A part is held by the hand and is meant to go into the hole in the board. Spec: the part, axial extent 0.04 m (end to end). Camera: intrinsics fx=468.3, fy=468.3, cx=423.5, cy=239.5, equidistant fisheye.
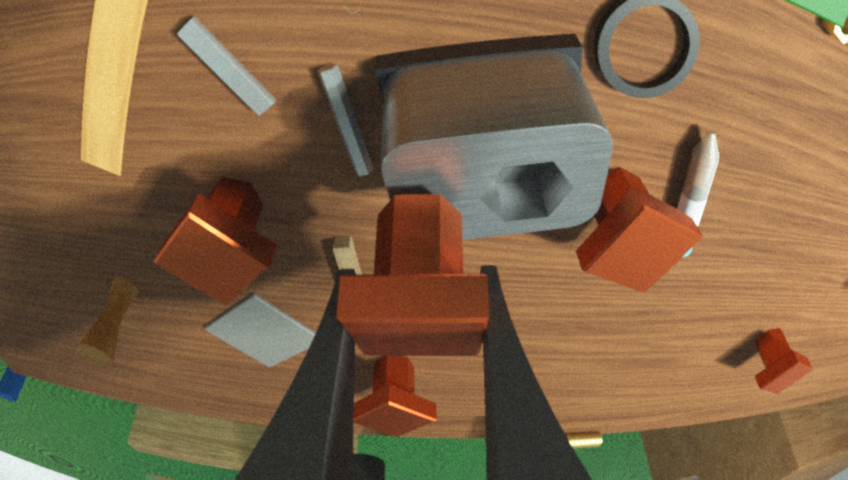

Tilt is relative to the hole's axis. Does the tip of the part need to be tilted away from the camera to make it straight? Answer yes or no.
yes
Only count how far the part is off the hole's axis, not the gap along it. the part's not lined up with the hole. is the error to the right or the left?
to the left
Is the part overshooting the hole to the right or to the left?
left
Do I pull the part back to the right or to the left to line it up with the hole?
right
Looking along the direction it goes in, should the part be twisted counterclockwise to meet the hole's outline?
Yes.
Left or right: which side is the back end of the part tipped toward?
Left
